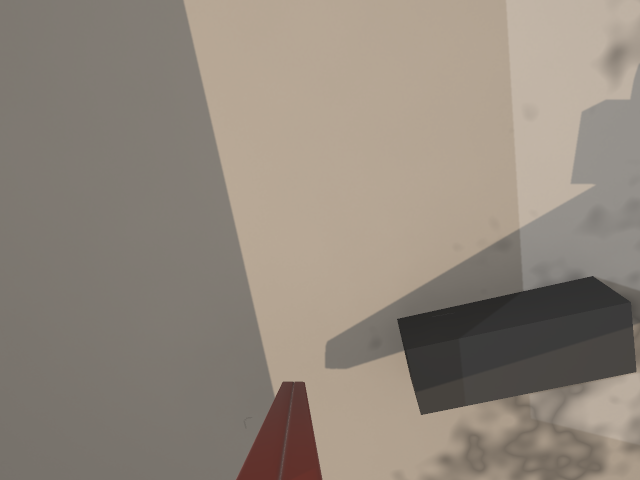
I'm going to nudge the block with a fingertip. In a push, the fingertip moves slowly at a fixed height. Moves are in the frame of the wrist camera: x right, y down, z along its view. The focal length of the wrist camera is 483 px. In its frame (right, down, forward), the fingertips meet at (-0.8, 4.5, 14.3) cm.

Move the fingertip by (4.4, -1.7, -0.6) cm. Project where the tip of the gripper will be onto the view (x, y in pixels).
(448, 340)

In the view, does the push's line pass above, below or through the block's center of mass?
Above it

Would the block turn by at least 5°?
Yes.
